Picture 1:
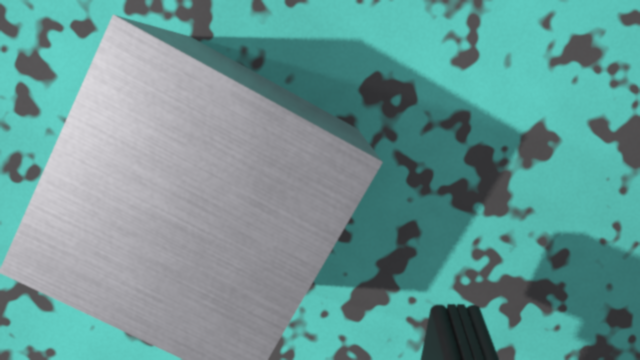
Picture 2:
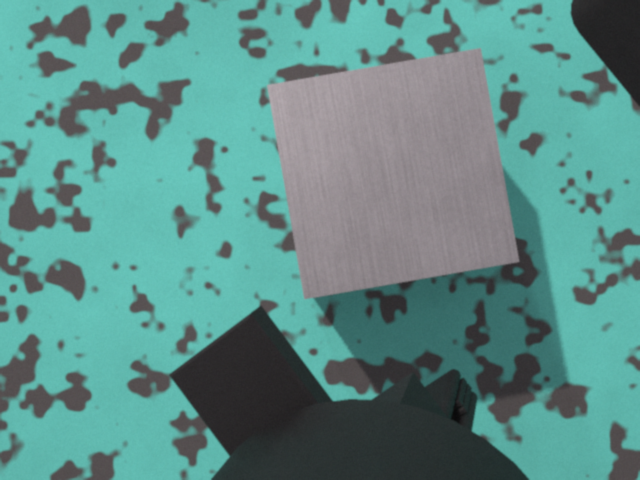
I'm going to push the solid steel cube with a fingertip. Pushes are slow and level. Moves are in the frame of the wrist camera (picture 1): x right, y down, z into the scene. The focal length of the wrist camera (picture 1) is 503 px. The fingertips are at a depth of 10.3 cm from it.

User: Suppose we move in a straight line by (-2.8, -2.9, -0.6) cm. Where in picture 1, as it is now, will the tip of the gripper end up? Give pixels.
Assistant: (312, 203)

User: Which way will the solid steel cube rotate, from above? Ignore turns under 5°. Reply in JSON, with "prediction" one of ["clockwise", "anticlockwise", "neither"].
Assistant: {"prediction": "anticlockwise"}
